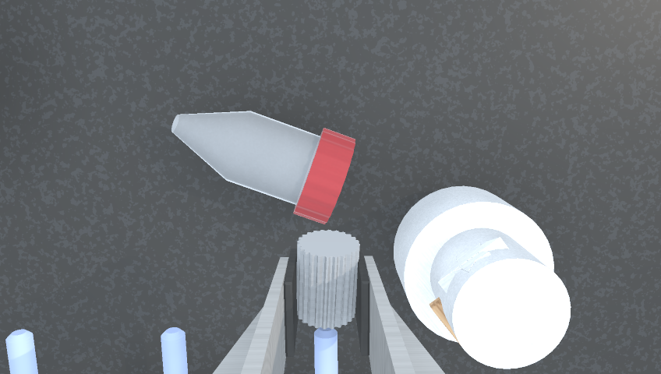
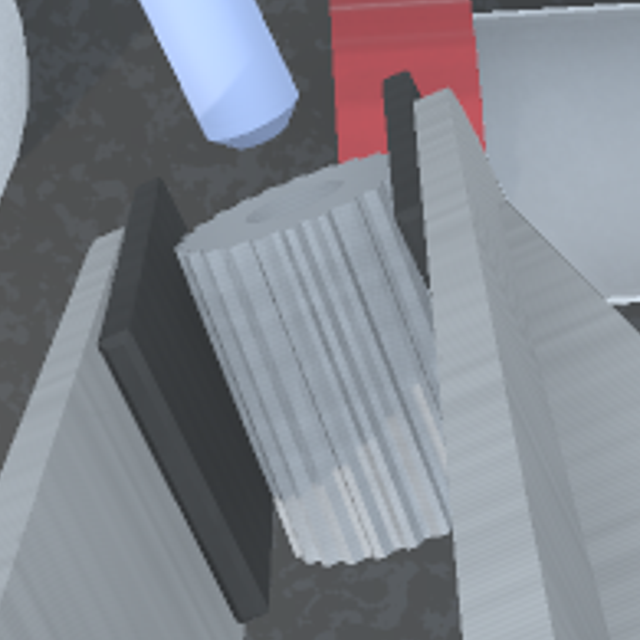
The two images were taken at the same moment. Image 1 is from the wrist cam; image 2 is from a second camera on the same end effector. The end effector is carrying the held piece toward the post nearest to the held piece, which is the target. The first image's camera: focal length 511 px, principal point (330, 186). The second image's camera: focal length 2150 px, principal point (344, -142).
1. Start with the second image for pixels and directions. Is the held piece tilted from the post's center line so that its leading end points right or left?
right
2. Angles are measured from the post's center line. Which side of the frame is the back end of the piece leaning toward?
Left
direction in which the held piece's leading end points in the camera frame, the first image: [-0.04, 0.94, 0.34]
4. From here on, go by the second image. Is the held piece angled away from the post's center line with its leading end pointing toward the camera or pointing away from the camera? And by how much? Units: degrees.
away, 8.3°
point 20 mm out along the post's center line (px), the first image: (324, 249)
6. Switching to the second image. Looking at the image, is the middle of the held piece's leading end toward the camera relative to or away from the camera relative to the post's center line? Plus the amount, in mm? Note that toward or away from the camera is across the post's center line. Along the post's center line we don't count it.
0.0 mm
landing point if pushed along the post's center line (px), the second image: (261, 133)
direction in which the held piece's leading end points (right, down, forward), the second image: [-0.36, -0.93, -0.04]
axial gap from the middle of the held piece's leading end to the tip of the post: 4.4 mm
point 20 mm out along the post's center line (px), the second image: (406, 435)
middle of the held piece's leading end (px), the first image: (325, 311)
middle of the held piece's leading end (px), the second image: (294, 201)
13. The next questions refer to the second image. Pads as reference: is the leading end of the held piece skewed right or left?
right
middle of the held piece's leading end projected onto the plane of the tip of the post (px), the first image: (325, 328)
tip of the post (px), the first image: (325, 328)
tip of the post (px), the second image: (261, 134)
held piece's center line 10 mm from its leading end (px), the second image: (358, 365)
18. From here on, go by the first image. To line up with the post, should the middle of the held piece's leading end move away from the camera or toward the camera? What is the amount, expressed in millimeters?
0.0 mm
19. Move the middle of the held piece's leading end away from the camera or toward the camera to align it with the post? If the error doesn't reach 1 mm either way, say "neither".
neither
